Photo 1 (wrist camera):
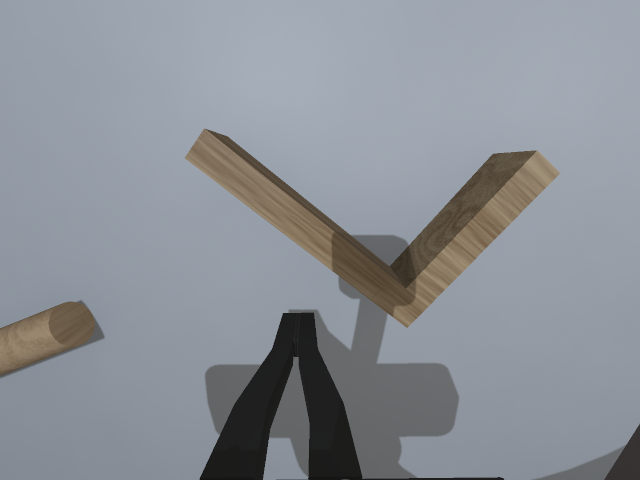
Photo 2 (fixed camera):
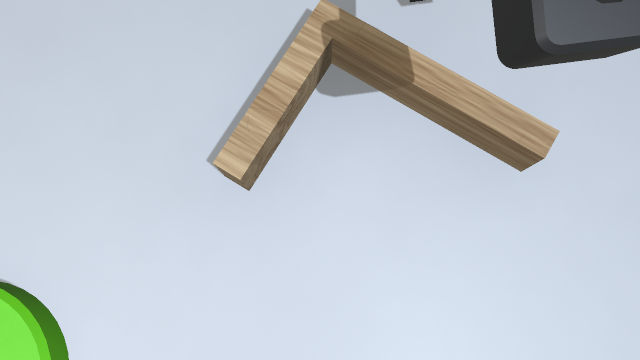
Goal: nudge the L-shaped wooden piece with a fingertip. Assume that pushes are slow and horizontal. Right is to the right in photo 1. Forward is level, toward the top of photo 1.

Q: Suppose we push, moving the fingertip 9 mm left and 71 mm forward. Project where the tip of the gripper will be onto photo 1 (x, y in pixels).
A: (278, 188)

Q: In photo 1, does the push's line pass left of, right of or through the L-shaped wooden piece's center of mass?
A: Left of it

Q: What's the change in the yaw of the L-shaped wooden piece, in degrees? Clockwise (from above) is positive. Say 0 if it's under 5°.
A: 15

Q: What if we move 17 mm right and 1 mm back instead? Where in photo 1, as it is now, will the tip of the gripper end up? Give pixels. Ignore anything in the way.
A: (330, 321)

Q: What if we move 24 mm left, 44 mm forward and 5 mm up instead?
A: (247, 244)

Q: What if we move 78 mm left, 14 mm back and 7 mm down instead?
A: (165, 337)
